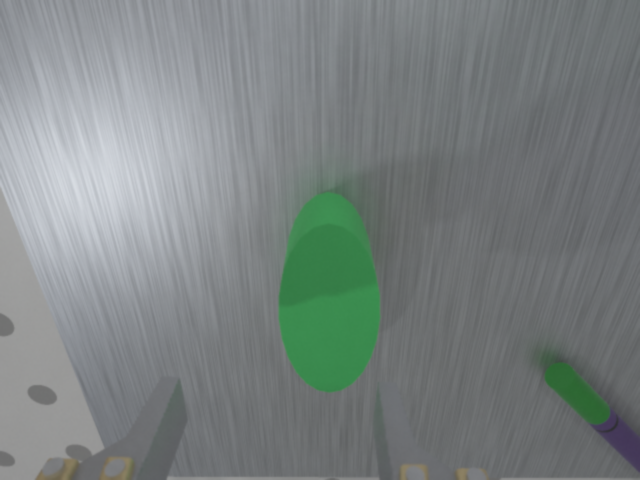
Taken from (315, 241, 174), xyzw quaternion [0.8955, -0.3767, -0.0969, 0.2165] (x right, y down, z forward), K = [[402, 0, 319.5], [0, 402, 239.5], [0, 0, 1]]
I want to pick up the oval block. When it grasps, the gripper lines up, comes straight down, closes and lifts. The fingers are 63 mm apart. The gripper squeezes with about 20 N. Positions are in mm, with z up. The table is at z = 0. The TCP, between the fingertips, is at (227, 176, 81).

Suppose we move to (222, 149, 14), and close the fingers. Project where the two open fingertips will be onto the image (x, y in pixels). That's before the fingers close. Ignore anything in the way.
(264, 323) and (389, 327)

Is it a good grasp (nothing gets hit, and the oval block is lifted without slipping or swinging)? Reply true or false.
true
